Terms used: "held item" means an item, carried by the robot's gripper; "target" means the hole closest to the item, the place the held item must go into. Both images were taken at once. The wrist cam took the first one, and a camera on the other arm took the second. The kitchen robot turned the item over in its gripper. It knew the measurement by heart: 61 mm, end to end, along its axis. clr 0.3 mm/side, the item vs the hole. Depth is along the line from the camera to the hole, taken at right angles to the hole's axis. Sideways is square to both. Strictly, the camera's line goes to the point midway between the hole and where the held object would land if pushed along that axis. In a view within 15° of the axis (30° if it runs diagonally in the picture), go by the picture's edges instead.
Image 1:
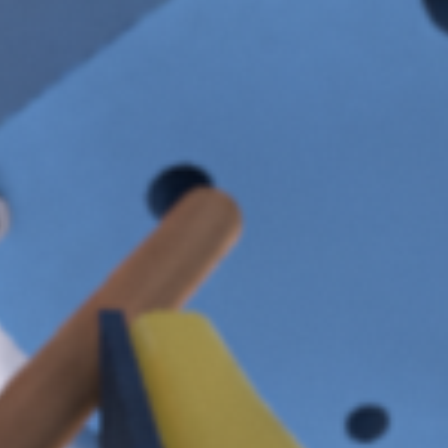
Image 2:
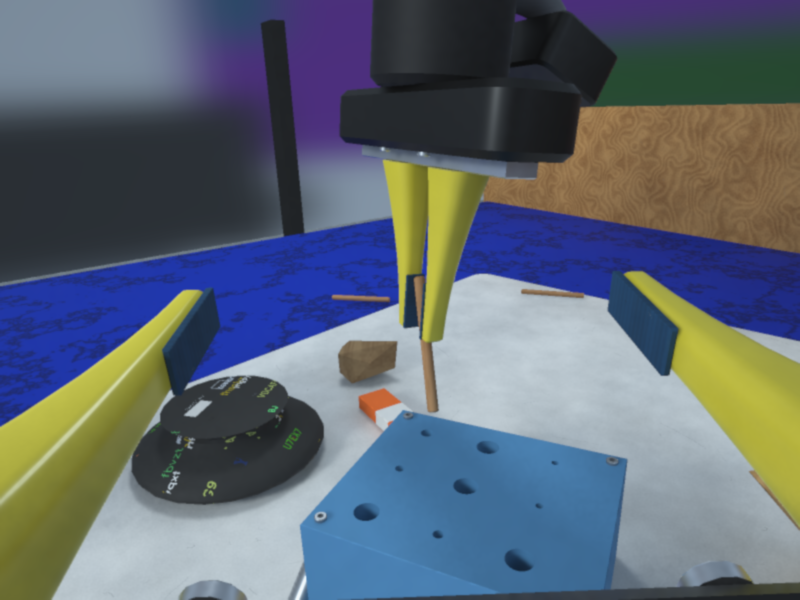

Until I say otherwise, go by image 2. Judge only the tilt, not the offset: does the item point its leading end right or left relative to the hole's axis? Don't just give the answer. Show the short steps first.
Leading end at [433, 412]
50 mm back along its center line: [421, 301]
If it were straight, that would be at [431, 307]
The difference has a component of 9.5 px left
At about 2.3 px/mm, that's 9.5 / 2.3 = 4.1 mm
Its rear end leans asin(4.1 / 50) = 5° that way, so its leading end points right
Answer: right

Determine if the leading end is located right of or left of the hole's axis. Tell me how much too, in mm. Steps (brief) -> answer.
Leading end at [433, 412], hole at [427, 433]
Gap along the axis ≈ 10.3 mm
Pushed straight in, it lands at [433, 432]
Its miss has a component of 6.7 px right
Scale that way ≈ 2.21 px/mm
Offset = 6.7 / 2.21 = 3.0 mm
Answer: right, 3.0 mm

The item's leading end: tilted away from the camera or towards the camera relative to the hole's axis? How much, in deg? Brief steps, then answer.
If it were straight, the item would be seen about 59° from end-on
It's seen about 84° from end-on
Its rear end leans 84 - 59 = 25° away from the camera, so its leading end points towards the camera
Answer: towards, 25°

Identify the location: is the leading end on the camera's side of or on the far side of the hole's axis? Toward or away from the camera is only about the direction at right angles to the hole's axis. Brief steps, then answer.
Image 2: leading end at [433, 412], hole at [427, 433]
Image 1: leading end at [212, 217], hole at [181, 196]
Let g be the gap along the axis, d the offset away from image 2's camera, and s the offset to the right in image 2
s ≈ 3.0 mm
In image 2 it looks 9.1 mm out along the axis: 0.84 g + 0.54 d = 9.1
In image 1 it looks 2.3 mm out along the axis: 0.45 g - 0.66 d - 0.6 s = 2.3
Solving: g = 10.3 mm, d = 0.8 mm
Answer: far side
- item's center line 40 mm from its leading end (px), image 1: [35, 415]
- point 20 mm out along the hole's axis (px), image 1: [219, 313]
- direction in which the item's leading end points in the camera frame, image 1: [0.39, -0.37, 0.84]
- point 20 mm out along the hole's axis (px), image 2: [426, 393]
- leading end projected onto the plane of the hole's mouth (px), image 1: [192, 161]
